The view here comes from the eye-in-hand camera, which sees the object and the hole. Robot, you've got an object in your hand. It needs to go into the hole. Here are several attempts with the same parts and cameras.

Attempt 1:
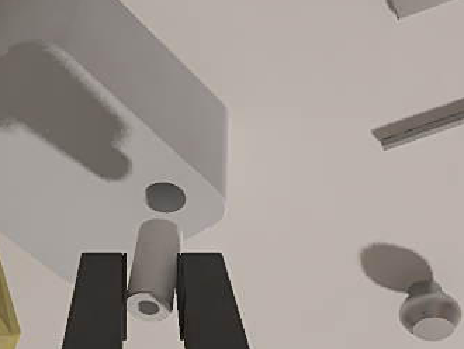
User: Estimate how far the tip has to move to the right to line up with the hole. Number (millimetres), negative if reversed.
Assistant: 0
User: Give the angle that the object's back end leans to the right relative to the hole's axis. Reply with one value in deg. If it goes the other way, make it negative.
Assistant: -2
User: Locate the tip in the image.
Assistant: (160, 233)
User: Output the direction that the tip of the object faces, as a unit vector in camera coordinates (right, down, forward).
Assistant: [0.16, -0.62, 0.77]

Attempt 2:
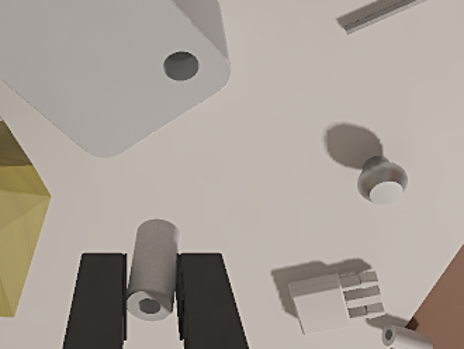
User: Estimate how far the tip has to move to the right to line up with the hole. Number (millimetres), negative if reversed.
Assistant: 9
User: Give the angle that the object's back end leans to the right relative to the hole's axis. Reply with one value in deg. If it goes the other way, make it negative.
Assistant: -7
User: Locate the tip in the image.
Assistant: (158, 235)
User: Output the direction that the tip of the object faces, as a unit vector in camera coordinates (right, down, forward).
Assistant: [0.12, -0.59, 0.80]

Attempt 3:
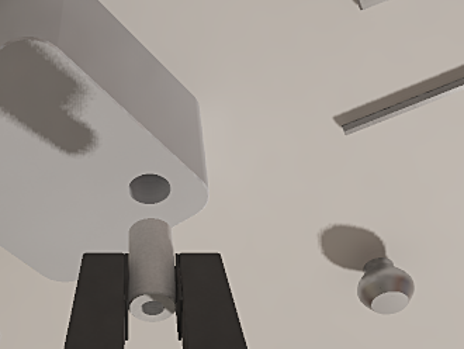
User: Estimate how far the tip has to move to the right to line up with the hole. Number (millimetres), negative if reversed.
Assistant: 0
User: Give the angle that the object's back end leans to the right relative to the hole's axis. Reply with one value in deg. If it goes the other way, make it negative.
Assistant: 0
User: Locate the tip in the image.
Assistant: (150, 233)
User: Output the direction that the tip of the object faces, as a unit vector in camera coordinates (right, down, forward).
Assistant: [0.00, -0.63, 0.78]

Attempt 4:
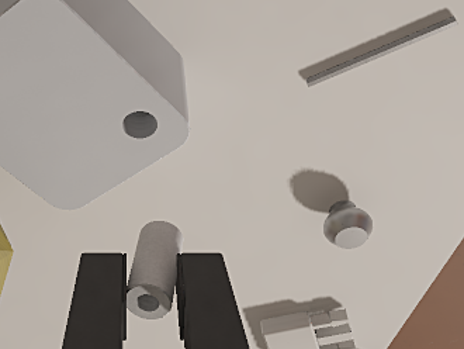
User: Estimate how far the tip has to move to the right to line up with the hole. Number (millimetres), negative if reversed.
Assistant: -5
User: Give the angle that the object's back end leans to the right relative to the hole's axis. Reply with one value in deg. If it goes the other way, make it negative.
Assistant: -10
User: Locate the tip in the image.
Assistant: (161, 238)
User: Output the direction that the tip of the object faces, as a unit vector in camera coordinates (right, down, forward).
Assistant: [0.17, -0.51, 0.84]

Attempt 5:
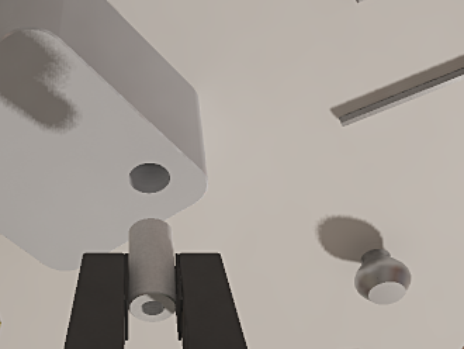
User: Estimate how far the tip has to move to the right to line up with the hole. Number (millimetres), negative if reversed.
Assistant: 0
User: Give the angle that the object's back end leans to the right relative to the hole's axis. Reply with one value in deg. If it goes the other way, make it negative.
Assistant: 0
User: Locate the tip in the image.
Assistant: (150, 233)
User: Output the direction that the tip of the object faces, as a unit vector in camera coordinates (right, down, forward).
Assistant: [0.00, -0.63, 0.78]

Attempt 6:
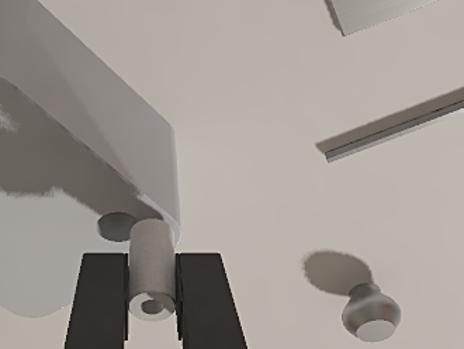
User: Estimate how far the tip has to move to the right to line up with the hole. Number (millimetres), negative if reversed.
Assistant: -8
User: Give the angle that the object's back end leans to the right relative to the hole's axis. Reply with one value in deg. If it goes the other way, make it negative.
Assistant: -1
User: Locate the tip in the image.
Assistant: (152, 234)
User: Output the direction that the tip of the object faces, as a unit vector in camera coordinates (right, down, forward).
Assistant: [0.02, -0.60, 0.80]

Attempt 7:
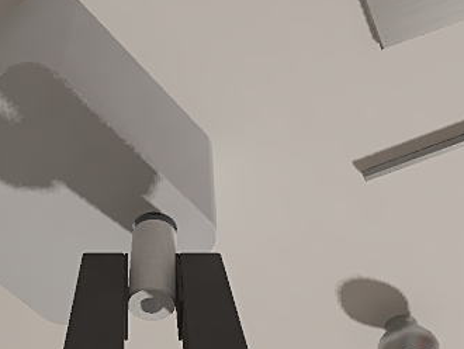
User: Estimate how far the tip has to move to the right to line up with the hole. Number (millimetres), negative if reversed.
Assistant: 0
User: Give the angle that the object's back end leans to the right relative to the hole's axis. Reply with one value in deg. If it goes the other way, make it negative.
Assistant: 0
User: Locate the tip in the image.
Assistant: (154, 235)
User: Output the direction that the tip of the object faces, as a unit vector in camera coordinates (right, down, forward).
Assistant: [0.06, -0.57, 0.82]

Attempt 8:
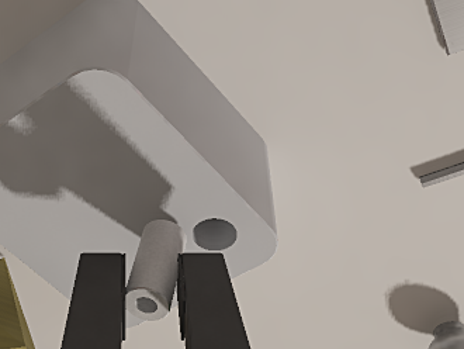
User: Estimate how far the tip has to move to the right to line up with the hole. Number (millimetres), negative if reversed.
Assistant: 12
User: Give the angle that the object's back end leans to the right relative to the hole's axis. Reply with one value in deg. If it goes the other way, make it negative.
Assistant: -9
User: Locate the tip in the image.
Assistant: (164, 236)
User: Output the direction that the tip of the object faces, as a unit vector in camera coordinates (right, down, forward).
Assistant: [0.22, -0.57, 0.79]
